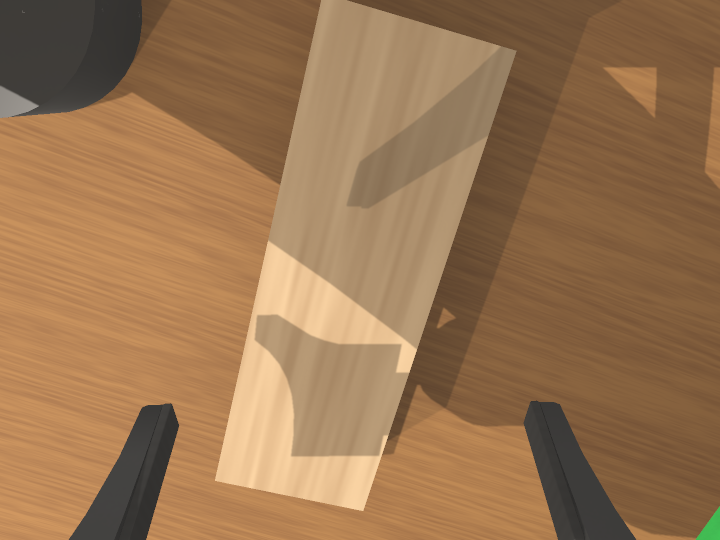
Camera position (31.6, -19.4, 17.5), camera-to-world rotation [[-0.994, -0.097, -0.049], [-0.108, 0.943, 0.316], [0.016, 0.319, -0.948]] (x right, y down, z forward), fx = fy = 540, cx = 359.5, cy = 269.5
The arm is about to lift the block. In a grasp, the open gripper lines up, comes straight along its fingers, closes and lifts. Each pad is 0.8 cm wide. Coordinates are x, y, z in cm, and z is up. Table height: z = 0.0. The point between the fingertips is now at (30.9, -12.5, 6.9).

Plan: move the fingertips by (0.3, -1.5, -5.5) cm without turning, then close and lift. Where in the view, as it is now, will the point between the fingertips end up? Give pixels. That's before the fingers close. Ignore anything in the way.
(346, 270)

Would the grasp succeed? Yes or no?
Yes

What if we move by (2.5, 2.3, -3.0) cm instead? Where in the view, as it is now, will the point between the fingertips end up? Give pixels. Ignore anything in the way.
(258, 415)

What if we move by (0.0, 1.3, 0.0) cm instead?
(346, 461)
